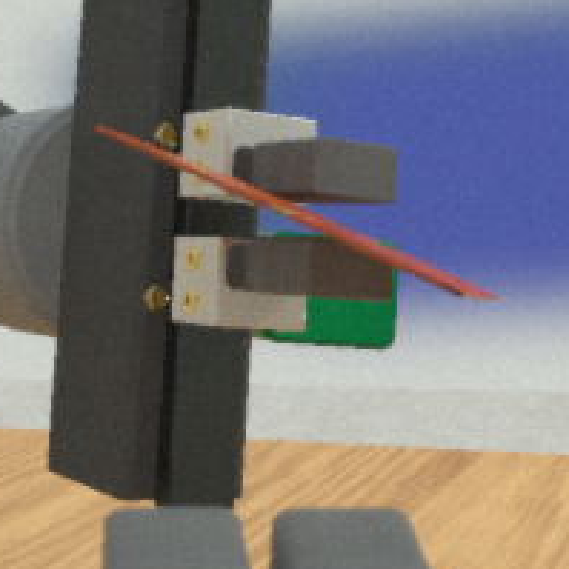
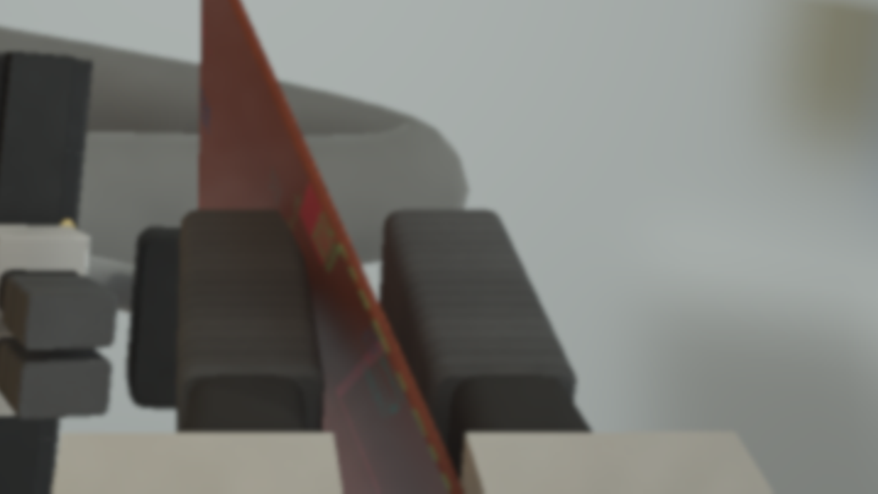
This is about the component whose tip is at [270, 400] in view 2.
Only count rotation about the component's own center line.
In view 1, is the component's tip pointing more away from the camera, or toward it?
toward

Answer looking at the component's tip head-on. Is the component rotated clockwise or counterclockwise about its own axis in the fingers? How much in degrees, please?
clockwise, 21°

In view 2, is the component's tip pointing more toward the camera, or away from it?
away

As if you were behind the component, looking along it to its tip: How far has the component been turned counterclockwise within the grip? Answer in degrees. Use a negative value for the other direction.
21
